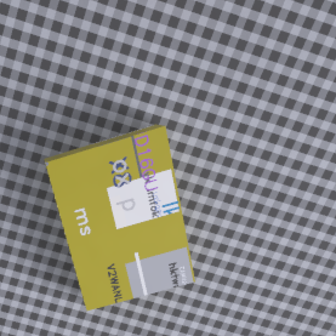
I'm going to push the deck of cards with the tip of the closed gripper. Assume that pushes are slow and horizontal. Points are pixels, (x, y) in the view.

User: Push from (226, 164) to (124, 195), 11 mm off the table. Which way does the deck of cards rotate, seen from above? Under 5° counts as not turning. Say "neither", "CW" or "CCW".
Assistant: CCW

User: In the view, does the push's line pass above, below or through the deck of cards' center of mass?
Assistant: Above it
